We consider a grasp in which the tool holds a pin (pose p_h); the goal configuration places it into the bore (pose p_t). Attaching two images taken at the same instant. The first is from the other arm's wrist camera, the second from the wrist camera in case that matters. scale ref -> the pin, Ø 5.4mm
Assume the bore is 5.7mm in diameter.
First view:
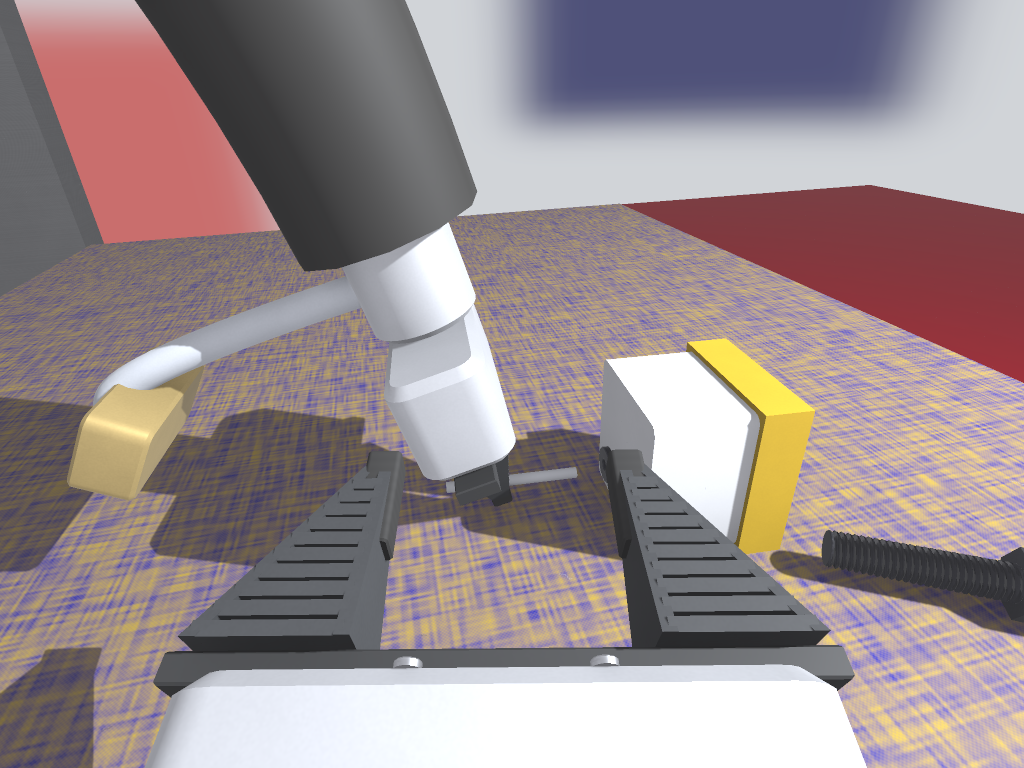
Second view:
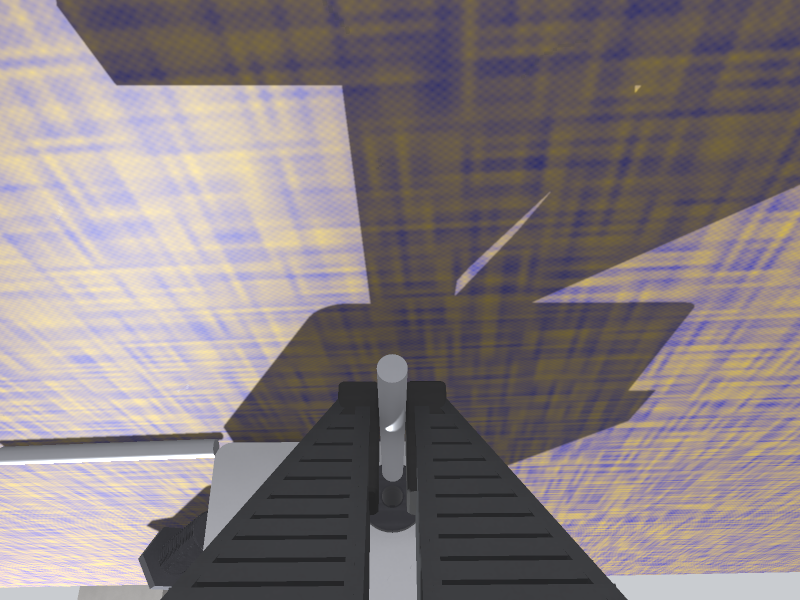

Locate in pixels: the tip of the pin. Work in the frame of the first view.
[575, 472]
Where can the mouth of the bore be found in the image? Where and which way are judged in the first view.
[604, 464]
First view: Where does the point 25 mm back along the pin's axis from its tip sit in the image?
[527, 478]
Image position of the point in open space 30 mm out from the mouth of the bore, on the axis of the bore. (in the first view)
[546, 471]
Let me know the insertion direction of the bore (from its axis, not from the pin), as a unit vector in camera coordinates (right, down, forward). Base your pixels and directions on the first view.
[0.99, -0.10, 0.12]
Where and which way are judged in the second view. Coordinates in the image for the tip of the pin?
[392, 471]
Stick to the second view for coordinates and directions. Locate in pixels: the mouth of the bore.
[392, 495]
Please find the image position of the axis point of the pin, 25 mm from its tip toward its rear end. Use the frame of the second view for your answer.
[392, 440]
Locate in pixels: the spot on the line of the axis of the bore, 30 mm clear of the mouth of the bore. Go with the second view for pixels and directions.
[392, 464]
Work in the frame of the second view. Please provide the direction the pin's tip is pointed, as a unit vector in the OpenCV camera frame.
[-0.01, 0.49, 0.87]
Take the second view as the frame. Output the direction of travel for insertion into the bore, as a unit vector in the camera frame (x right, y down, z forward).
[-0.01, 0.49, 0.87]
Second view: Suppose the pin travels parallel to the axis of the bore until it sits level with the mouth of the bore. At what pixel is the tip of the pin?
[392, 485]
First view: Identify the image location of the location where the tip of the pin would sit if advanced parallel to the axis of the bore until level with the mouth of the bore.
[603, 469]
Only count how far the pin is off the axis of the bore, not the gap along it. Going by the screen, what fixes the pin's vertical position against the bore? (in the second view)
Bring it lower
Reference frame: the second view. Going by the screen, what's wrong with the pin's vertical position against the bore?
It's high
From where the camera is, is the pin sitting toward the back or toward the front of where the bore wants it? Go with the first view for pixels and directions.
back
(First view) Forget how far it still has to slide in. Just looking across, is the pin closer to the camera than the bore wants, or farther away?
farther away
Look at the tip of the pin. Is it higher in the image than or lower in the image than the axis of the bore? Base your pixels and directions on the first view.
Lower
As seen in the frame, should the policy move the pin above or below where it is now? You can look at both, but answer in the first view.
Above
